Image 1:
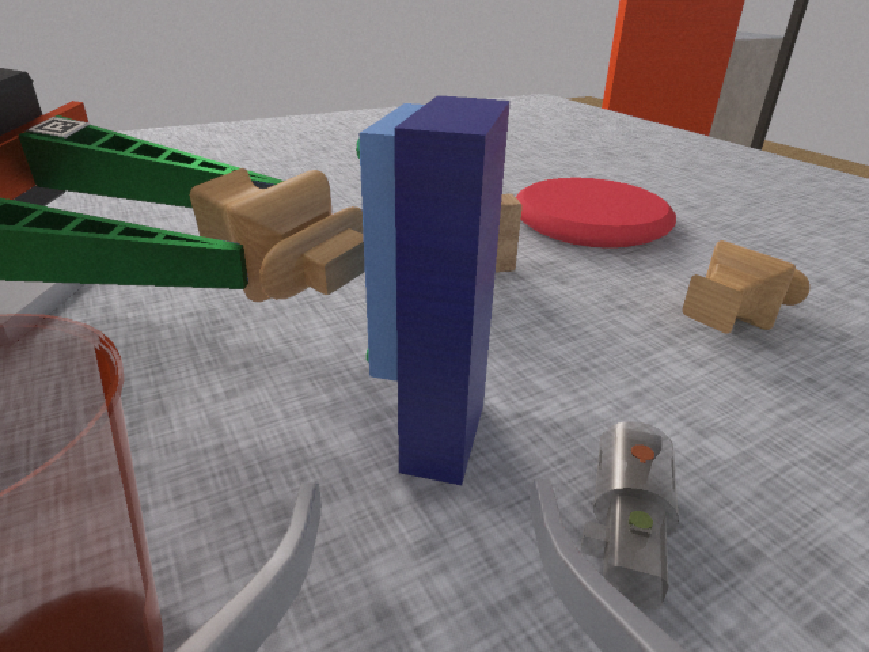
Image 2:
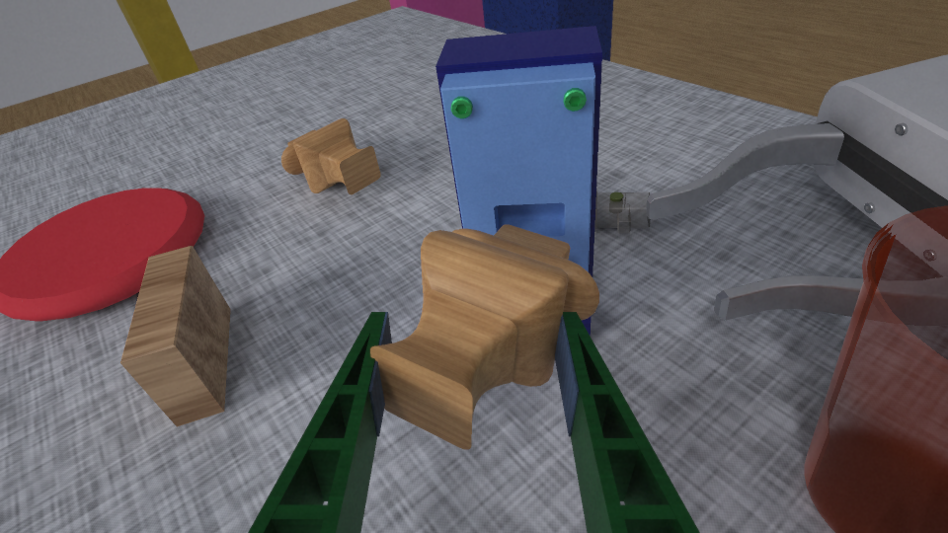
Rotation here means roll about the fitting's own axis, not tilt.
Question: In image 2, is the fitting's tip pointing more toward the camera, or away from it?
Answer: away

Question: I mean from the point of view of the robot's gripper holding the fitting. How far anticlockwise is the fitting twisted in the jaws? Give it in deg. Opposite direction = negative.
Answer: -1.1
